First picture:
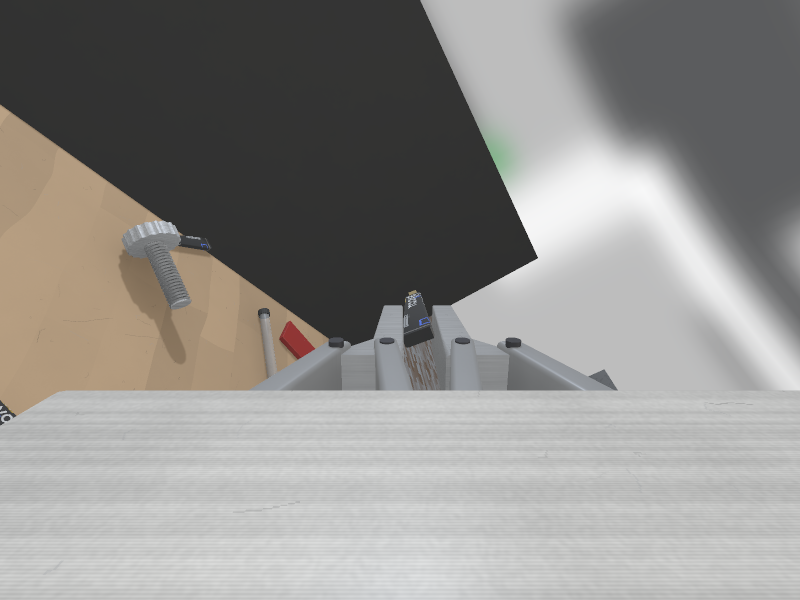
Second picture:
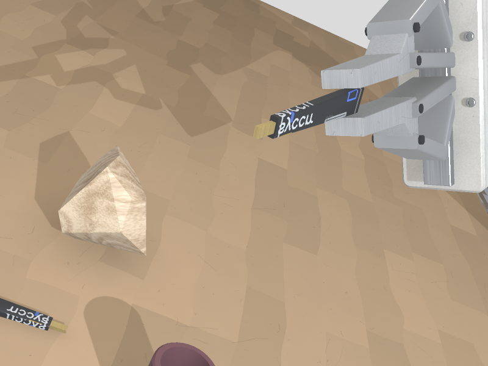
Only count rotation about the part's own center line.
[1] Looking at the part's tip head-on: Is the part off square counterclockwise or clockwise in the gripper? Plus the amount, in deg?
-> 21° clockwise

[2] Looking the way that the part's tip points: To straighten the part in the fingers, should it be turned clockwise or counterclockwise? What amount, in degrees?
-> 21° clockwise

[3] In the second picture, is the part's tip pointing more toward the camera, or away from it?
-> Toward
